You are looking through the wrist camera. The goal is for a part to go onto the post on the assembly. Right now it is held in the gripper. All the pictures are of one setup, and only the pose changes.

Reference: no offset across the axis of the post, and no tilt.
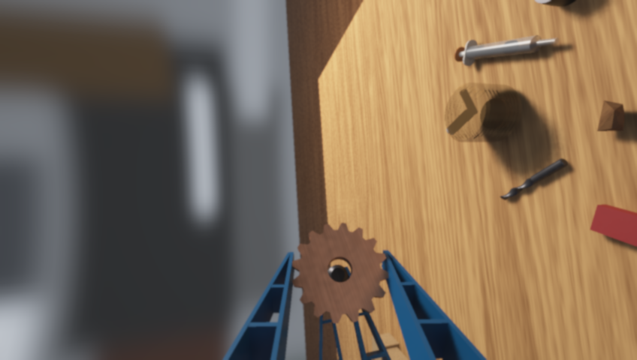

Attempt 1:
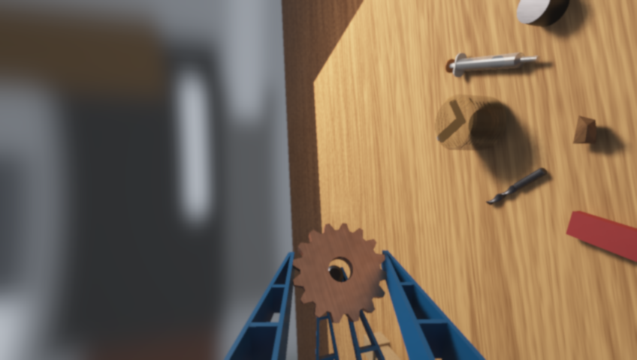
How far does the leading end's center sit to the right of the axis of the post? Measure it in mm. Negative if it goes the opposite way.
0

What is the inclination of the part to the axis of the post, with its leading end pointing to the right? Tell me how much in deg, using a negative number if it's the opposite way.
-5

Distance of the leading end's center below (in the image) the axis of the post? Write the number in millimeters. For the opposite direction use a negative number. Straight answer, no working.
2

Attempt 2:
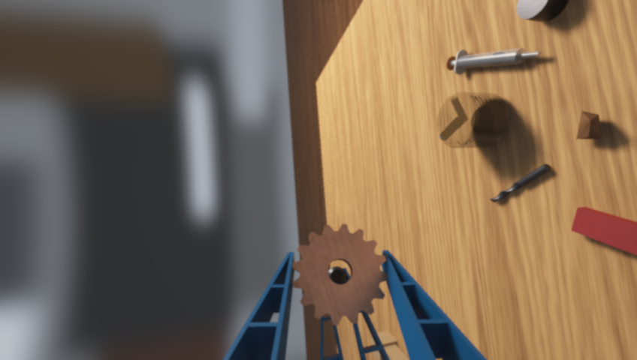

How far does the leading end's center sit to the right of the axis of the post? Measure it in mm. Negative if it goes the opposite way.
0

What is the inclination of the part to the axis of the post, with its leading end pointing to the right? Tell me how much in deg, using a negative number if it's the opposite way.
-2

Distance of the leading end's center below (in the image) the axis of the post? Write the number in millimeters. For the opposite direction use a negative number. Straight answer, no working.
2

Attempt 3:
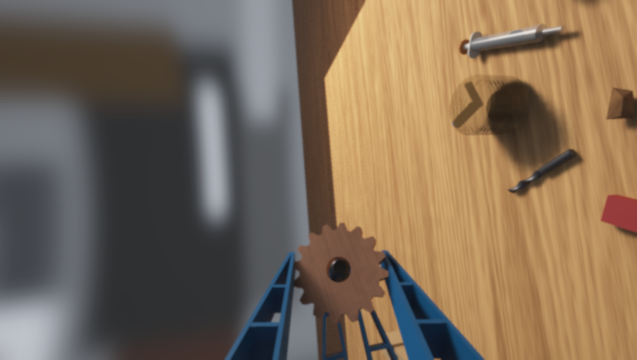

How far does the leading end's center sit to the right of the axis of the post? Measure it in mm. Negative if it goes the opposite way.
0

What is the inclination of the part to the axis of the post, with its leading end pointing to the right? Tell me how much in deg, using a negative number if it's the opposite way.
9

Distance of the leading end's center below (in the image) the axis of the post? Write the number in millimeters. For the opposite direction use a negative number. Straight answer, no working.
4

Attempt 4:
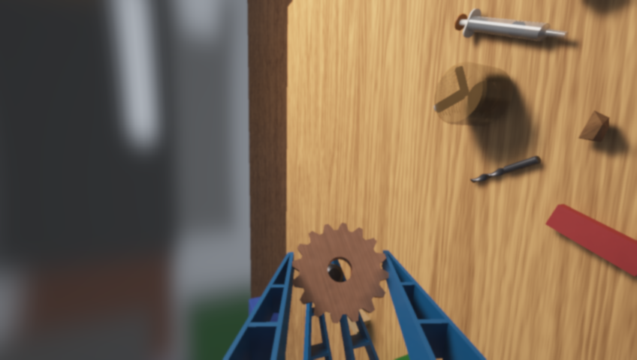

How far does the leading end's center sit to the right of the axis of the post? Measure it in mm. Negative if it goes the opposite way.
1

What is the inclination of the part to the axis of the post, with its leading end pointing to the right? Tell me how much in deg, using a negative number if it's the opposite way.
11

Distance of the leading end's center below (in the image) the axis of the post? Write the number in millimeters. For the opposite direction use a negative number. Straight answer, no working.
-3

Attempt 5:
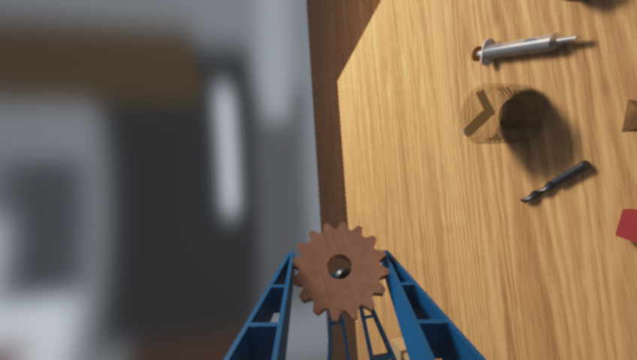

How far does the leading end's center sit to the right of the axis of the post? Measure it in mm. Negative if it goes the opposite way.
-3

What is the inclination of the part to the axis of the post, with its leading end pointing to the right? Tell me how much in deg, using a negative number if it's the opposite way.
1

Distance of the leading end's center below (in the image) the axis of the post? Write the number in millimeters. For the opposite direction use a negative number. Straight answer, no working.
-1

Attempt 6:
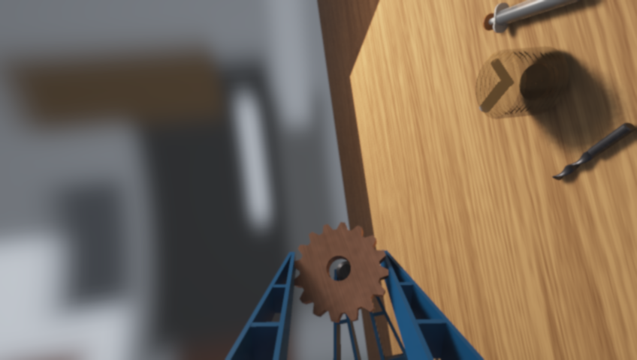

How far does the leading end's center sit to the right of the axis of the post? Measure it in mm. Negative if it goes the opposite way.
-3

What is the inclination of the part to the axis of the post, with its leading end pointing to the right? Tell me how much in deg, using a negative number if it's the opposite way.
1

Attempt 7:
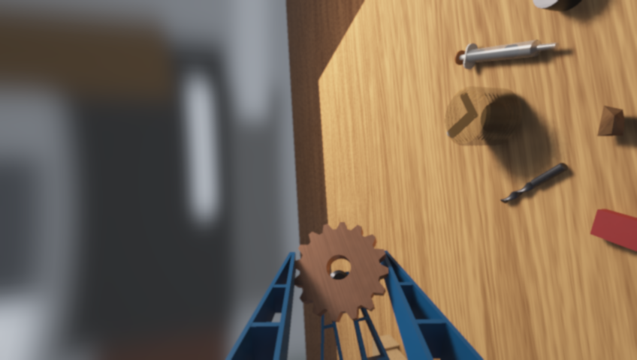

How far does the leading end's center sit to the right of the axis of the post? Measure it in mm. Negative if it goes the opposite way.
0

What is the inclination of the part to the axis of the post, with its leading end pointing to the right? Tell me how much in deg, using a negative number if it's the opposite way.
13

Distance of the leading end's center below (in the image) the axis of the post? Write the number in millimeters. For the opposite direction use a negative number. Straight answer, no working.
-3
